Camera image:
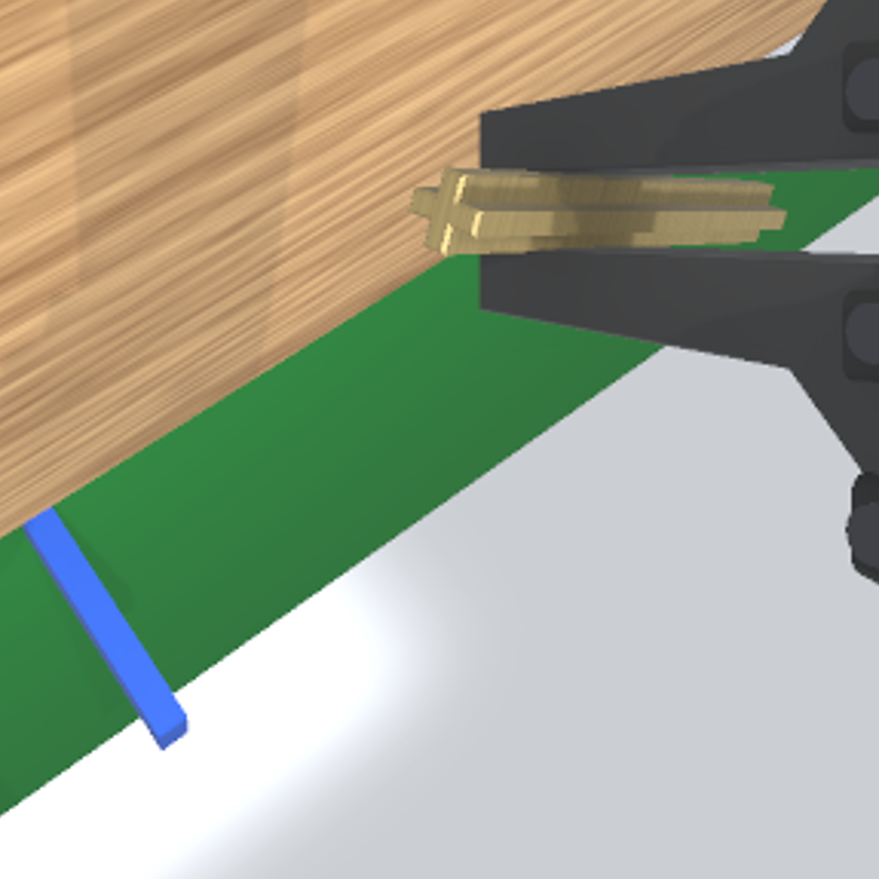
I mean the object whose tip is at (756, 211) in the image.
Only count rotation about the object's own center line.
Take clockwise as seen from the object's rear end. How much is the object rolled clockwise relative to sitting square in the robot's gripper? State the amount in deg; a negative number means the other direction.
18

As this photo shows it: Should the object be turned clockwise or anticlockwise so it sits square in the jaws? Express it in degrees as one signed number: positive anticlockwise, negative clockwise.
18
